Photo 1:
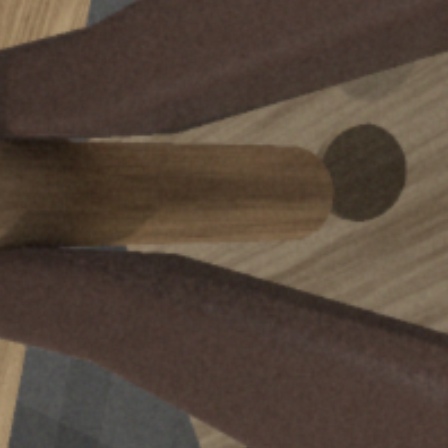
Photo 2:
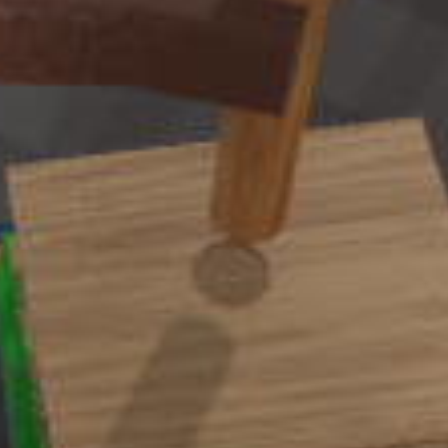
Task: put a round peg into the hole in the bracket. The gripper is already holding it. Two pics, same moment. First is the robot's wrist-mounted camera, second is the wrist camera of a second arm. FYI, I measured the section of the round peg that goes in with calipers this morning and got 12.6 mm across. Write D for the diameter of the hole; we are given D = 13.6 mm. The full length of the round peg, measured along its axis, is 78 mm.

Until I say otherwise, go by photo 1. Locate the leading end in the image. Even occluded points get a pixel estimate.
(289, 193)
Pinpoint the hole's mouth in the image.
(358, 172)
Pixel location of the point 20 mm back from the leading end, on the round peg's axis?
(183, 193)
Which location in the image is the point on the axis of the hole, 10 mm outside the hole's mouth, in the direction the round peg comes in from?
(310, 167)
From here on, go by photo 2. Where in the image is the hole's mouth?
(231, 273)
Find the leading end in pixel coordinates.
(247, 213)
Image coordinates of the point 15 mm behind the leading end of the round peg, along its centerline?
(257, 153)
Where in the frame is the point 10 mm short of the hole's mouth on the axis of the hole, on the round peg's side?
(236, 239)
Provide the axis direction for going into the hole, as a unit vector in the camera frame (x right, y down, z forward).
[0.02, 0.58, 0.82]
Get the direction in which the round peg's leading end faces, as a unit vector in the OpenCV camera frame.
[0.00, 0.62, 0.79]
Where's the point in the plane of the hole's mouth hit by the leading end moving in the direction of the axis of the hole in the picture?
(240, 258)
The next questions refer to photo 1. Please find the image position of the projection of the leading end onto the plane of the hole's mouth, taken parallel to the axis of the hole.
(352, 198)
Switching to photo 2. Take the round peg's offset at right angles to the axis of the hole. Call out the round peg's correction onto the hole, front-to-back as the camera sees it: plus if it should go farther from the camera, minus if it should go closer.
-3.4 mm
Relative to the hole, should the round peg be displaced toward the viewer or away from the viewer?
Toward the viewer
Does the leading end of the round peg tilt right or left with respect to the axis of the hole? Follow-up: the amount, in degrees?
0°
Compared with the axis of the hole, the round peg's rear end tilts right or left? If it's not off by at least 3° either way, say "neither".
neither
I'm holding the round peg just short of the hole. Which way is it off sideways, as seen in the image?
Right.
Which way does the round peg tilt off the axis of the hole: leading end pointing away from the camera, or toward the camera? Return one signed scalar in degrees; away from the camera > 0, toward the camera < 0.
-3
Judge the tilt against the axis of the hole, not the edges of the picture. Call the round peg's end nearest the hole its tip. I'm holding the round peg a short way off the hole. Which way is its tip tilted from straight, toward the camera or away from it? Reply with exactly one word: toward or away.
toward
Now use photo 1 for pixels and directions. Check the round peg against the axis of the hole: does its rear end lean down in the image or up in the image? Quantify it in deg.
3° down
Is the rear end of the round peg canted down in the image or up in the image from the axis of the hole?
down
